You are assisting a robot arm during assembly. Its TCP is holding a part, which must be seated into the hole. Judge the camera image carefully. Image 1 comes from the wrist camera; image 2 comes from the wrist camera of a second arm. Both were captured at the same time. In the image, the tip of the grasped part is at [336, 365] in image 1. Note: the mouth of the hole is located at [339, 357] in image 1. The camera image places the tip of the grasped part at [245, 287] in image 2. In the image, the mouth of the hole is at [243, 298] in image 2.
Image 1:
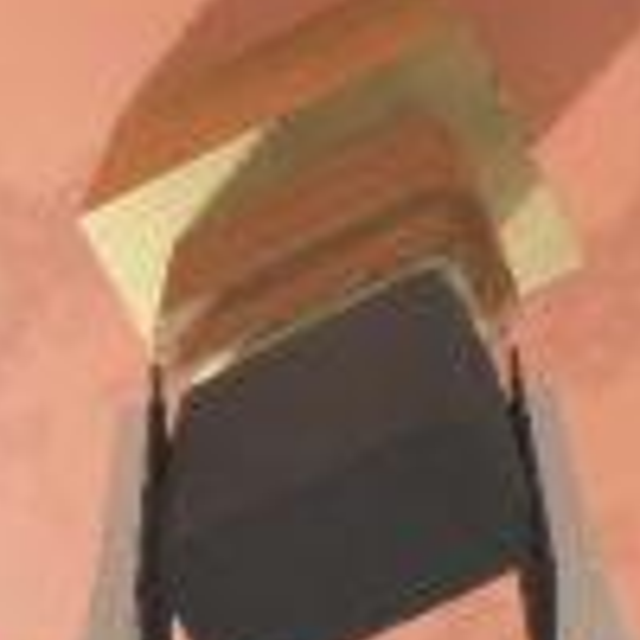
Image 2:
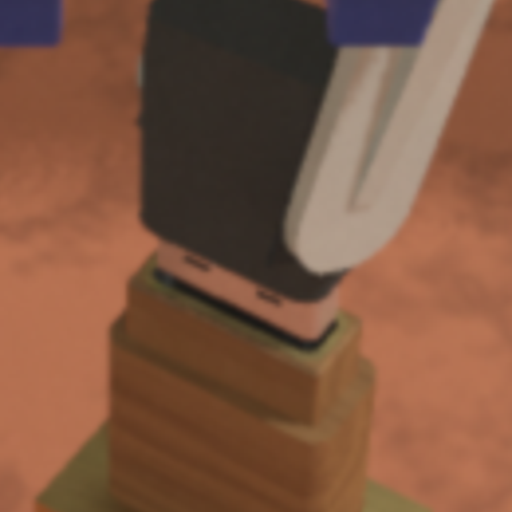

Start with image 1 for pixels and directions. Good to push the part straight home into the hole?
Yes. It's lined up and straight, so guide it straight in.

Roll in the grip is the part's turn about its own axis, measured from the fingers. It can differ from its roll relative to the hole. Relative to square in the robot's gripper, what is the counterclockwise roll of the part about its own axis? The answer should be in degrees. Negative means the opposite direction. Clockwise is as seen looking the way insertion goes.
24

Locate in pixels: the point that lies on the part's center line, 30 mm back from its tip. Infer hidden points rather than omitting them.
[342, 523]

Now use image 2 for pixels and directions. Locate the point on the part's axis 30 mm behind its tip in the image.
[258, 65]

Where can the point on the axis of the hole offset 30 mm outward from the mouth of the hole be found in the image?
[255, 77]

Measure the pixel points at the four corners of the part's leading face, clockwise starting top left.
[181, 233], [341, 310], [313, 344], [152, 265]

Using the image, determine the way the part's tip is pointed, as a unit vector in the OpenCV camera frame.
[-0.01, 0.81, 0.59]

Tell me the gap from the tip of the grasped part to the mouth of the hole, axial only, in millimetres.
2 mm

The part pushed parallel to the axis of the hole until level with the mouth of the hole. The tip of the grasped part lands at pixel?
[245, 299]

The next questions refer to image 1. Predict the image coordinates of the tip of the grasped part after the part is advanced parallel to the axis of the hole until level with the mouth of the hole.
[335, 357]
